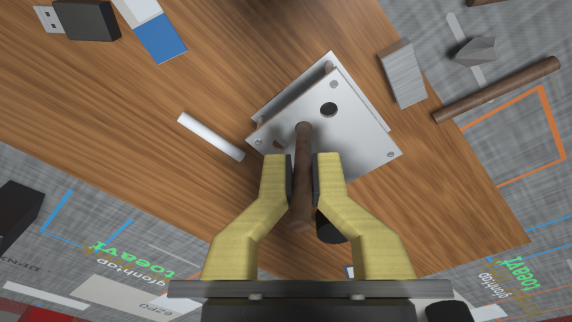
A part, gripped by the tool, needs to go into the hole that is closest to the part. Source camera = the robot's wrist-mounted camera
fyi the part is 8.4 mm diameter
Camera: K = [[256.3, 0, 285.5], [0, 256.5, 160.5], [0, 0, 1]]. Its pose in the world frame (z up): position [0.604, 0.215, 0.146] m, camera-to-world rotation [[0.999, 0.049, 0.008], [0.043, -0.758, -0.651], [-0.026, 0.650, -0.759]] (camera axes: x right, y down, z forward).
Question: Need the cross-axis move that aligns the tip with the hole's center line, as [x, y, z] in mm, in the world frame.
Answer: [-0.8, -0.9, 0.0]
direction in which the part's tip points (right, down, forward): [0.08, -0.69, 0.72]
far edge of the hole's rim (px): [303, 135]
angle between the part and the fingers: 21°
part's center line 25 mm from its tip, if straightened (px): [306, 156]
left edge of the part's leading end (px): [297, 127]
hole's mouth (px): [303, 128]
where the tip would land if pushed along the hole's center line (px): [304, 127]
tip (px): [304, 127]
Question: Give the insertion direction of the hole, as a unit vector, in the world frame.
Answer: [0.00, 0.00, -1.00]
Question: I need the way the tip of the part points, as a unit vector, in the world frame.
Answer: [0.05, 0.06, -1.00]
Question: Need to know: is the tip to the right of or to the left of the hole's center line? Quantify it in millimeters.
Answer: 1 mm right
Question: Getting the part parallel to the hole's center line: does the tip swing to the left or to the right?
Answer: left
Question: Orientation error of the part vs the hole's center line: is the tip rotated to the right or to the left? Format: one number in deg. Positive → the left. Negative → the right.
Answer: -4
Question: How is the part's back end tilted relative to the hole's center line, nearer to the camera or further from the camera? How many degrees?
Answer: 3° further
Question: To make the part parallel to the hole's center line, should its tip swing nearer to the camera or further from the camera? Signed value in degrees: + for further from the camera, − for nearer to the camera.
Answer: 3
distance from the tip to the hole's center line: 1 mm
